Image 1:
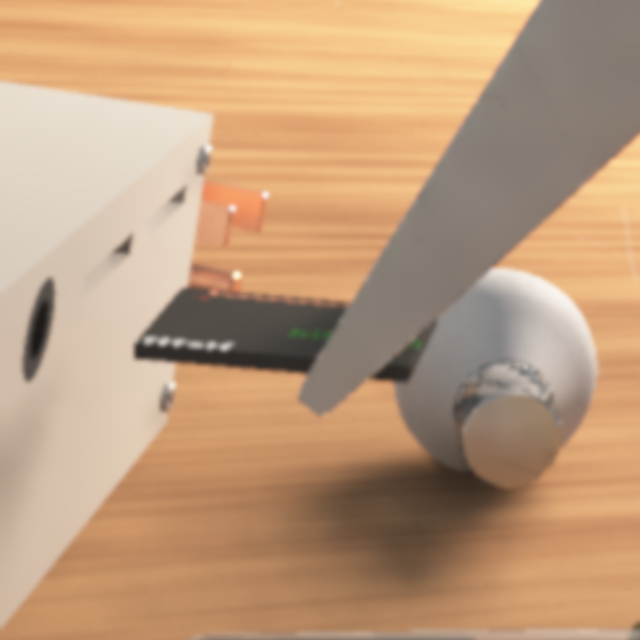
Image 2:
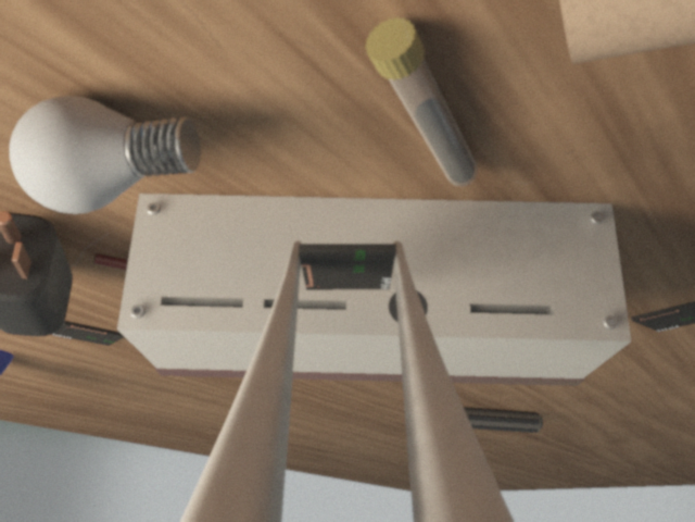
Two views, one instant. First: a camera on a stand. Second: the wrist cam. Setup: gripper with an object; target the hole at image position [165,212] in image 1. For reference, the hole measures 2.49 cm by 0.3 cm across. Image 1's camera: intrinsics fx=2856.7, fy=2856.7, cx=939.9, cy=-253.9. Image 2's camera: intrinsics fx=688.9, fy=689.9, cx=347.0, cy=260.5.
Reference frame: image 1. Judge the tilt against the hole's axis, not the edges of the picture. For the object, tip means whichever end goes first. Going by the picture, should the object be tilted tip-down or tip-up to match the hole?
tip-up
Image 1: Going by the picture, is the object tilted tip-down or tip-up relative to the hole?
tip-down
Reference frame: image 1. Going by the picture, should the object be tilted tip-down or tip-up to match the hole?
tip-up
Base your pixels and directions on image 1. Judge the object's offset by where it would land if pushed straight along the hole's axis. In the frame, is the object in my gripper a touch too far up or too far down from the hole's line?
down
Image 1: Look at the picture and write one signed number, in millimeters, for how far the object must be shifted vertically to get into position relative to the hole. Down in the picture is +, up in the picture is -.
-13.6 mm
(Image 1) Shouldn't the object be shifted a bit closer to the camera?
No
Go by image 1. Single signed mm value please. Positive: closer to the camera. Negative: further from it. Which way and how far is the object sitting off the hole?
41.7
